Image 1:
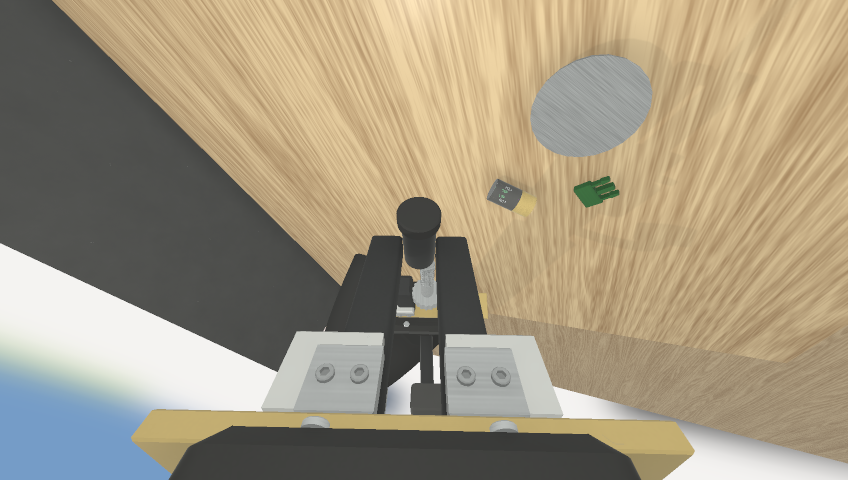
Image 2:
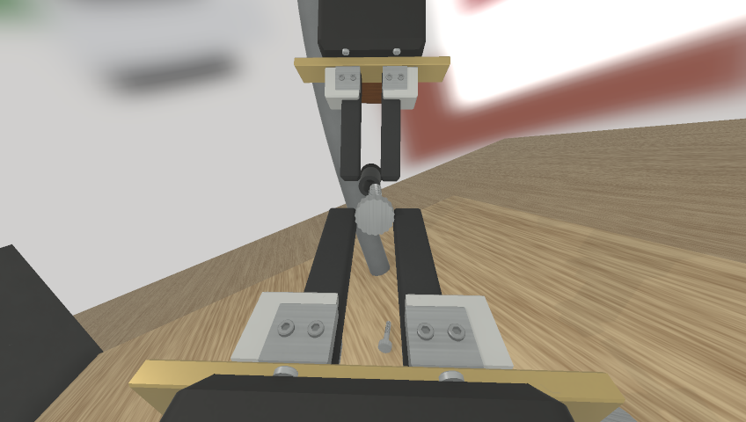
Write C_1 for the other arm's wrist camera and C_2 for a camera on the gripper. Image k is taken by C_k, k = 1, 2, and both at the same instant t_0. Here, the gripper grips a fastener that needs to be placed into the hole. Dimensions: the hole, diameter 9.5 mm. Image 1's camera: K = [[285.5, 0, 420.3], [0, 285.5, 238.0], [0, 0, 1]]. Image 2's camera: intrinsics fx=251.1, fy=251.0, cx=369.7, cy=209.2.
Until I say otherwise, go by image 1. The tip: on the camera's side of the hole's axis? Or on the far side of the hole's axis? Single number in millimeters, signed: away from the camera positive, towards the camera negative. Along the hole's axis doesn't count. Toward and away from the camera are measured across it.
-0.2
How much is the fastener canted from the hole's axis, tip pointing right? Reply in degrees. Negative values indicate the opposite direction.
-1
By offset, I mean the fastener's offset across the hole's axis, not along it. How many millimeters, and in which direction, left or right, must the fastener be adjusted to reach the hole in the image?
4.0 mm, left
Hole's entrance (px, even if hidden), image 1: (419, 255)
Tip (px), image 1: (427, 263)
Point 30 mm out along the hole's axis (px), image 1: (419, 281)
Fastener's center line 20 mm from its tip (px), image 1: (427, 279)
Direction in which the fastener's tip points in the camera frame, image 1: [-0.01, -0.54, -0.84]
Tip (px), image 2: (375, 189)
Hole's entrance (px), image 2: (369, 186)
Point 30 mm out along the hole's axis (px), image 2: (367, 201)
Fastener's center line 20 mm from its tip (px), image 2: (375, 199)
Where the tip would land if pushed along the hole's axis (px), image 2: (375, 186)
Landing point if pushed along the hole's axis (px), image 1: (427, 256)
